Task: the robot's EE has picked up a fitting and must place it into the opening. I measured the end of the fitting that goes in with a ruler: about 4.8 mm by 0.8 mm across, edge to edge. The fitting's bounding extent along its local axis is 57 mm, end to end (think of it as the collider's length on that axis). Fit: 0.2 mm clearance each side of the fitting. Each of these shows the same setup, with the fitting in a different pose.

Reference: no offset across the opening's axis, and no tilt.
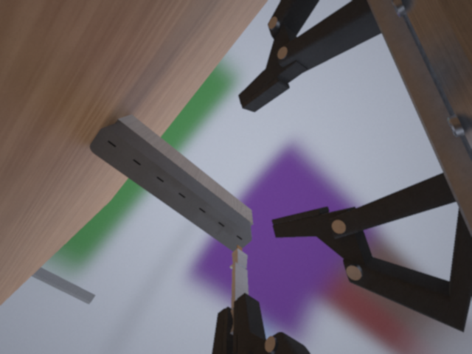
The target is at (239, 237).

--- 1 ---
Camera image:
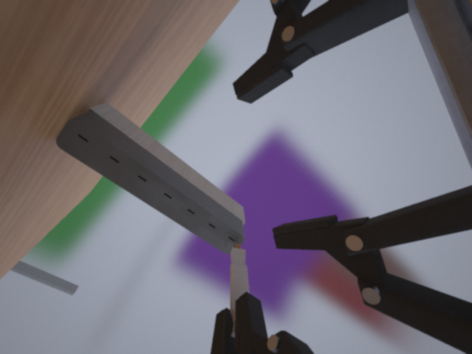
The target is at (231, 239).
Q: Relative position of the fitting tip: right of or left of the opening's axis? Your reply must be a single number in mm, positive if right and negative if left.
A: 3.8
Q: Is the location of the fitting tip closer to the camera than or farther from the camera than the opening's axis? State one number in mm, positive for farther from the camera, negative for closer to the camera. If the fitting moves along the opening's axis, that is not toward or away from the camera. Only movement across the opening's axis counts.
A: 4.1
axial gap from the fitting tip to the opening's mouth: 0.7 mm

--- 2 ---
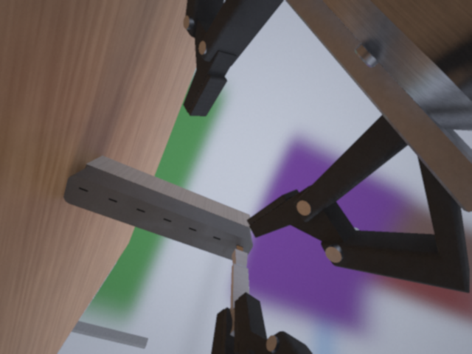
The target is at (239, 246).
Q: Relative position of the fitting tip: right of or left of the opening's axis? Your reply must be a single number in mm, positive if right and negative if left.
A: -0.1
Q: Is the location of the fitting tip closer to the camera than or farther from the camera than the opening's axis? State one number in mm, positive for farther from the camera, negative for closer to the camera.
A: 0.0
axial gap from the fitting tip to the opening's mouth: 0.2 mm

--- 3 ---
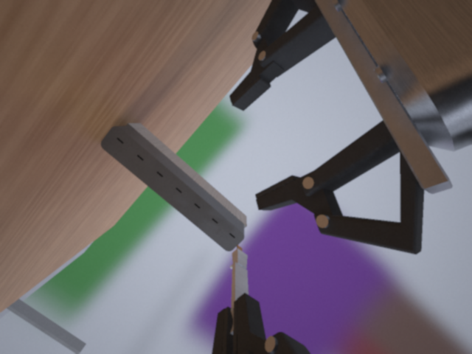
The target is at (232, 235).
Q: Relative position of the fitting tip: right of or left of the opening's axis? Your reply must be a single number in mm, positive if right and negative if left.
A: 5.7
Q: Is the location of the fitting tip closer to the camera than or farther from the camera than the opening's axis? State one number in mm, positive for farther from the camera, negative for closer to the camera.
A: 0.4
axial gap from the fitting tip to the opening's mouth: 13.8 mm

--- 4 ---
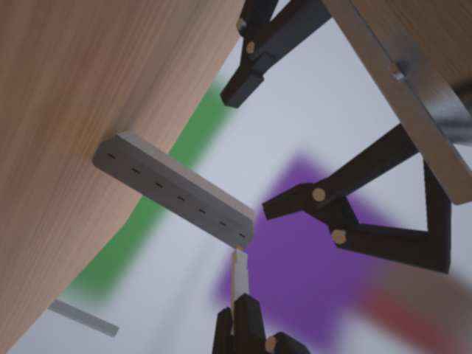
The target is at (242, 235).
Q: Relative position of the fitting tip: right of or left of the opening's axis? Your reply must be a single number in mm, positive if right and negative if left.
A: -2.0
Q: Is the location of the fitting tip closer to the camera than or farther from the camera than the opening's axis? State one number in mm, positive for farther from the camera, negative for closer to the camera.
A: 1.1
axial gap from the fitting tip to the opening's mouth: 11.3 mm

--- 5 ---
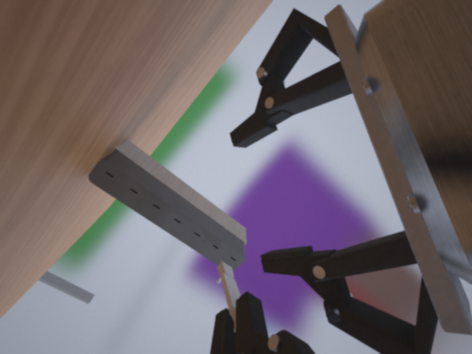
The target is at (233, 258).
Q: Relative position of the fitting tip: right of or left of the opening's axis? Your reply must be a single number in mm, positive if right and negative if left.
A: -7.3
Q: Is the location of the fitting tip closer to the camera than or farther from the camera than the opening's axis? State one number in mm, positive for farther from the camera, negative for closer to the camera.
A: -7.1
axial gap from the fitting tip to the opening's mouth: 10.4 mm

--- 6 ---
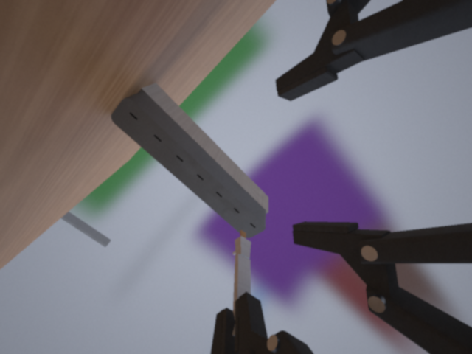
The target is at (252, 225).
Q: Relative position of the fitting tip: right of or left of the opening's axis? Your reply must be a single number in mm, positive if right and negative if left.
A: -6.1
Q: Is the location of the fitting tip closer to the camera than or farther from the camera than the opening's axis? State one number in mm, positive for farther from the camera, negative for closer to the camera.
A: -5.6
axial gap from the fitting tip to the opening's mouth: 12.5 mm
